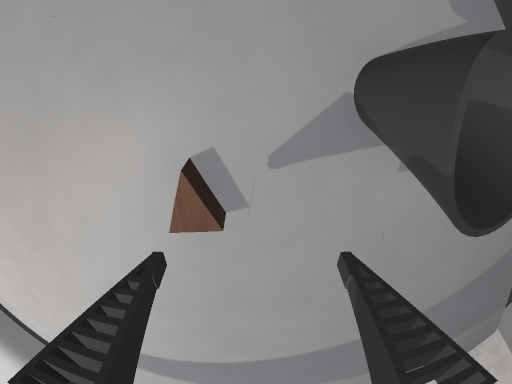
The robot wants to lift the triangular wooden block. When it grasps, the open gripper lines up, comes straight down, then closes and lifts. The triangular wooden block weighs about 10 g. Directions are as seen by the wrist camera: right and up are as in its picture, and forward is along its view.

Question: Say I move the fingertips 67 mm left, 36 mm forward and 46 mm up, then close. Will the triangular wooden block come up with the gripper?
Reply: No
